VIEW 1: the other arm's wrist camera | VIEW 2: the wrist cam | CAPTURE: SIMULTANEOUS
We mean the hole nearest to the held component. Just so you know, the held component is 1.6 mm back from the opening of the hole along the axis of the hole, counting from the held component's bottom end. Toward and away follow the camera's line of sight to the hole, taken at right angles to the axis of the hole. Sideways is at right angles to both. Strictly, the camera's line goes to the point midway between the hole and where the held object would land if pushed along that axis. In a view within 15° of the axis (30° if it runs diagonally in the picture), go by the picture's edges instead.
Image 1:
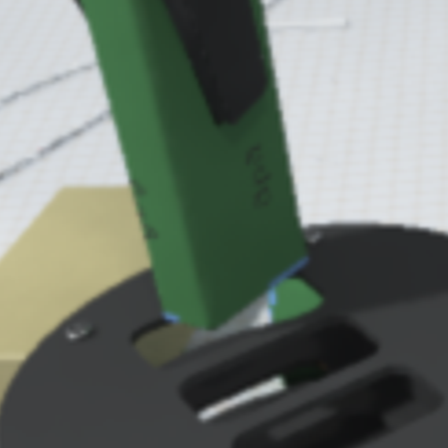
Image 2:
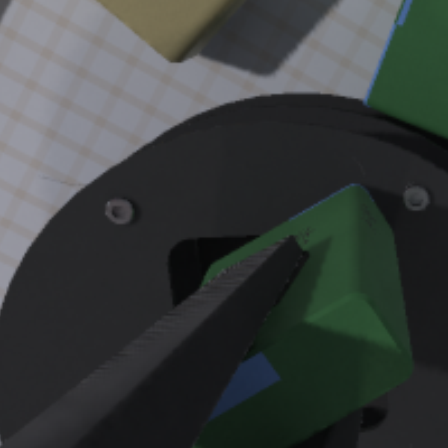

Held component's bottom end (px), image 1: (238, 289)
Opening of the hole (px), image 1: (228, 317)
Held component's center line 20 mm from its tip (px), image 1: (220, 203)
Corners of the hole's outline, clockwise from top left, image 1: (122, 333), (290, 264), (332, 300), (159, 374)
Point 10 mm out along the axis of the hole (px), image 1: (215, 276)
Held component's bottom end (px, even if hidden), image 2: (302, 253)
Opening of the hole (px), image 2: (275, 282)
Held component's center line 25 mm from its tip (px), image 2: (296, 288)
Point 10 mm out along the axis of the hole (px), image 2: (268, 297)
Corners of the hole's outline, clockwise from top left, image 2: (163, 239), (374, 229), (381, 322), (177, 334)
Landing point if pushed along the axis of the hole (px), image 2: (303, 251)
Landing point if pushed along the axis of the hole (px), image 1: (240, 295)
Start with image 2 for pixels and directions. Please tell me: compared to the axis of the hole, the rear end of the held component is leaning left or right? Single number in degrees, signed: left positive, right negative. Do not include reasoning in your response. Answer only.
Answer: -3.5
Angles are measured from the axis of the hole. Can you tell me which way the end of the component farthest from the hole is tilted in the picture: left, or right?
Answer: Right
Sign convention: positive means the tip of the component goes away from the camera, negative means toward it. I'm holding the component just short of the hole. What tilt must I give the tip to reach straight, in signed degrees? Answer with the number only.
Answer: -2.9
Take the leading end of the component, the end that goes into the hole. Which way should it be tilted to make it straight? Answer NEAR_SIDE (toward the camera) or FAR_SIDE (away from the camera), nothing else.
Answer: NEAR_SIDE
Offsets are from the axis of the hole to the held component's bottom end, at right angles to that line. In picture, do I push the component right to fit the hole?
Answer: No
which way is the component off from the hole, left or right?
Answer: right
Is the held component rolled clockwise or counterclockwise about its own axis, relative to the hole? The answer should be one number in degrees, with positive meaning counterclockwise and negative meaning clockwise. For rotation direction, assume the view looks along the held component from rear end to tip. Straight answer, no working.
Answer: 27.3
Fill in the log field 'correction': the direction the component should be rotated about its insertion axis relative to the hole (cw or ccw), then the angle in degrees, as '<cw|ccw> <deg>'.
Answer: cw 27.3
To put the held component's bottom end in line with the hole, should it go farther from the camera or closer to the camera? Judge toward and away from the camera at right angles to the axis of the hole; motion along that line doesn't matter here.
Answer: Farther
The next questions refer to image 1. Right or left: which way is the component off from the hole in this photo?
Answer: It's off to the right.
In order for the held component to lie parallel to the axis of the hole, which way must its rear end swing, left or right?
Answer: Left
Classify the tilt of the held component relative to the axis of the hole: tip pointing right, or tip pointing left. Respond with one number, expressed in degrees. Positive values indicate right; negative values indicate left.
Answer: -4.0
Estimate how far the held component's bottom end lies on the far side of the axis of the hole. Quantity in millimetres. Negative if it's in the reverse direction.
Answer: 7.7
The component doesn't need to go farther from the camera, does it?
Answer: No, it doesn't.
